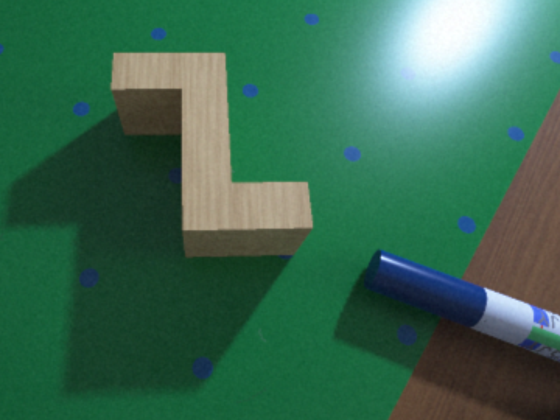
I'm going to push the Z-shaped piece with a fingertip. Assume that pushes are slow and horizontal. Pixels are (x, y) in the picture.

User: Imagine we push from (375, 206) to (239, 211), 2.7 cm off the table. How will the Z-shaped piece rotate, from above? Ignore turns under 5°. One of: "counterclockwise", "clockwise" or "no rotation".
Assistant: clockwise
